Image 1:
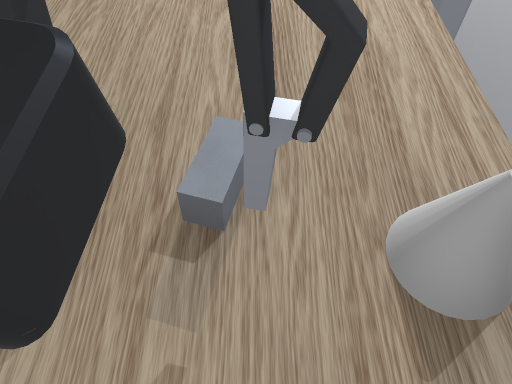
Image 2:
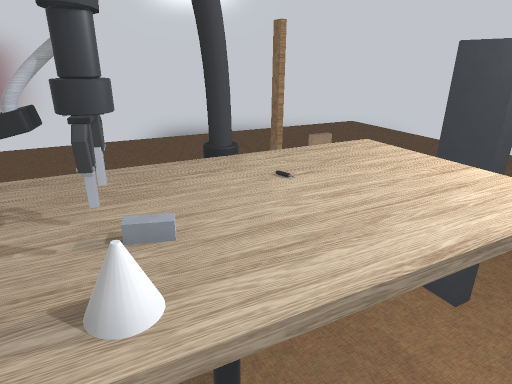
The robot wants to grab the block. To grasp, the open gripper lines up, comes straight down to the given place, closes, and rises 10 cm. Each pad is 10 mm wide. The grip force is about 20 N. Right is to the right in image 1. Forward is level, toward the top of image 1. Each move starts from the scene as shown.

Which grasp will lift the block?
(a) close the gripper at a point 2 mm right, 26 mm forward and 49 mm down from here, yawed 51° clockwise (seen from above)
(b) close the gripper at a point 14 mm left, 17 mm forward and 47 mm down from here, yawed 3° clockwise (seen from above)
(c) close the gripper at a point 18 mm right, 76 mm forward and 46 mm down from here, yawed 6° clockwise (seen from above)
(c)
